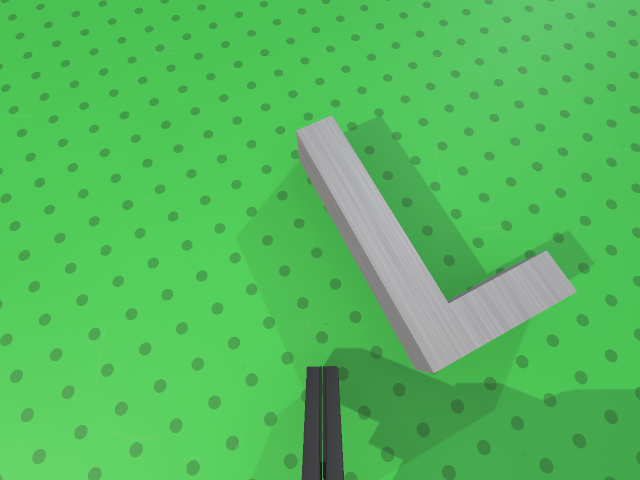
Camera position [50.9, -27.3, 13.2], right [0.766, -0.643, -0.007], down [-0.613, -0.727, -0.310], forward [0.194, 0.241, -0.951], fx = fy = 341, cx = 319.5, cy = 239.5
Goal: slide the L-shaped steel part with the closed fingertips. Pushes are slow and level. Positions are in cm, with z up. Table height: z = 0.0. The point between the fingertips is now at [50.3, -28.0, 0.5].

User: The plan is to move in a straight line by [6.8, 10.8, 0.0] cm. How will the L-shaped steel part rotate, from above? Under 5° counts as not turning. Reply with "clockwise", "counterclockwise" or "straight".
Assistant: straight
